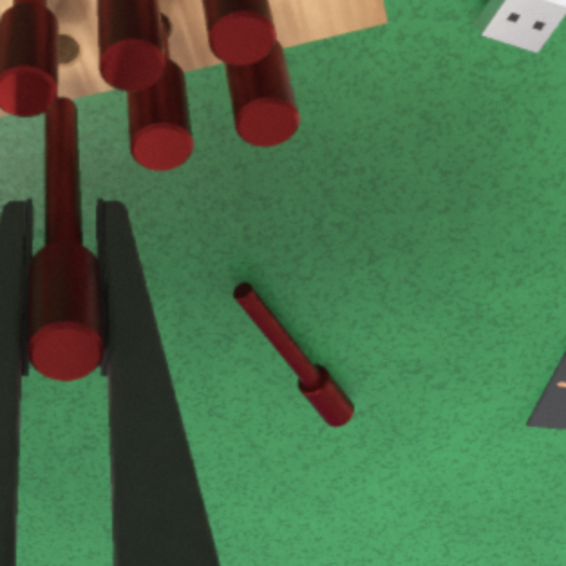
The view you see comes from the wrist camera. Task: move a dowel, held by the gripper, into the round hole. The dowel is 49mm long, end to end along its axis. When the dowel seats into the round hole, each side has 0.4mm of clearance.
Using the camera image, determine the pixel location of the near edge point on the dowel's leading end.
(61, 95)
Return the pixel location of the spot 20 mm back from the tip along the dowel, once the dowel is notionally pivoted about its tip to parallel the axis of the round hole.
(59, 210)
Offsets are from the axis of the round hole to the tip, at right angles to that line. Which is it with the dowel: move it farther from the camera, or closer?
Move it closer to the camera, 4 mm.
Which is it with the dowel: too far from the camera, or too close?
Too far from the camera, 4 mm.
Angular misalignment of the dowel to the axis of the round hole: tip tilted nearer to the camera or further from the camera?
further
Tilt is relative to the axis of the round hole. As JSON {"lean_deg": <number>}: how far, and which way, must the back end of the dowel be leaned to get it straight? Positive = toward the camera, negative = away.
{"lean_deg": -9}
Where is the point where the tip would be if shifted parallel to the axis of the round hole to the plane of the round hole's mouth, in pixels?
(61, 73)
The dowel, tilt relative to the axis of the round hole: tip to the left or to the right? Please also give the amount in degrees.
left, 1 deg
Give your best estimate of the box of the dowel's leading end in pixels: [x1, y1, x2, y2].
[44, 95, 77, 123]
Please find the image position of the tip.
(60, 109)
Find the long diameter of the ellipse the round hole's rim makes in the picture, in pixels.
38 px
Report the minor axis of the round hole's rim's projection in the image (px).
30 px
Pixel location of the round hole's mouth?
(60, 50)
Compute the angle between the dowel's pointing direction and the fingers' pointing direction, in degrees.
11 deg
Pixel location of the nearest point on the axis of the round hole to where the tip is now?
(60, 86)
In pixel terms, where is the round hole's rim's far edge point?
(60, 65)
